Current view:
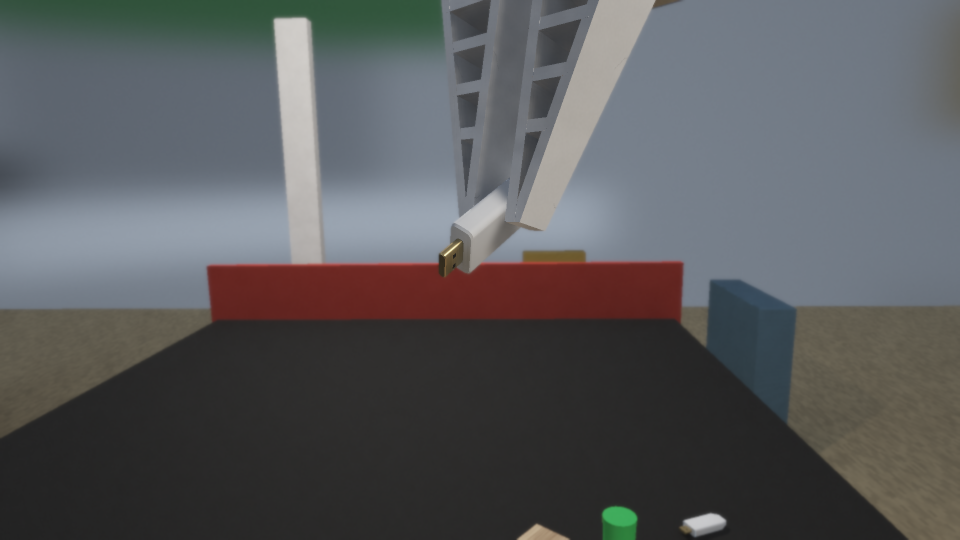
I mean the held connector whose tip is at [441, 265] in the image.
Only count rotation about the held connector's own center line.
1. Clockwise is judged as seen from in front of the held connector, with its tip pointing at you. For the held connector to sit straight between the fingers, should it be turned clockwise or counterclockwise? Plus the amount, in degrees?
Counterclockwise, 31 deg
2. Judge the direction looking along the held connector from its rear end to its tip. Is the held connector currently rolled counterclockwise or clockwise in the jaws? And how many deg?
Counterclockwise, 31 deg
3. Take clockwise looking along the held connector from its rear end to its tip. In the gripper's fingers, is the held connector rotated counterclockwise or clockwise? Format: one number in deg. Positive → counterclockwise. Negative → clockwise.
31
